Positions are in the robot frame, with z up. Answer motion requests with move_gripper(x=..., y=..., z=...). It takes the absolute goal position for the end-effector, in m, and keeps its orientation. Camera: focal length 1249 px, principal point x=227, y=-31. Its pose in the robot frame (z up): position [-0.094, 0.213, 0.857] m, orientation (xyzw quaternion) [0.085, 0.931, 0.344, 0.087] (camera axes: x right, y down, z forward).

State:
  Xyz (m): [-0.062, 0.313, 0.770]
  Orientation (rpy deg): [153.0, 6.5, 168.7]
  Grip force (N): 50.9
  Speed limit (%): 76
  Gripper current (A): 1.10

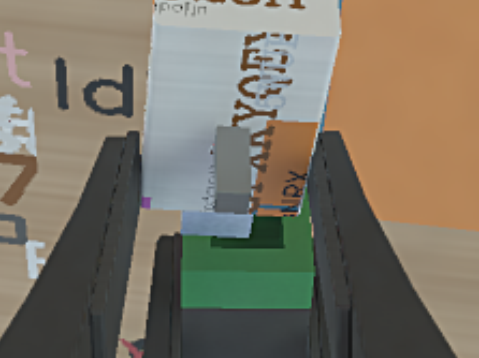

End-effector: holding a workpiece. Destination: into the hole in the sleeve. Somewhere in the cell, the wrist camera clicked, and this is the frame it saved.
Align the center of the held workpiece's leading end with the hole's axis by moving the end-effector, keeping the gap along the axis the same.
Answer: move_gripper(x=-0.065, y=0.314, z=0.767)
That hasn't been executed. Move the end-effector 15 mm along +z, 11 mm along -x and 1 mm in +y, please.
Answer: move_gripper(x=-0.073, y=0.314, z=0.785)
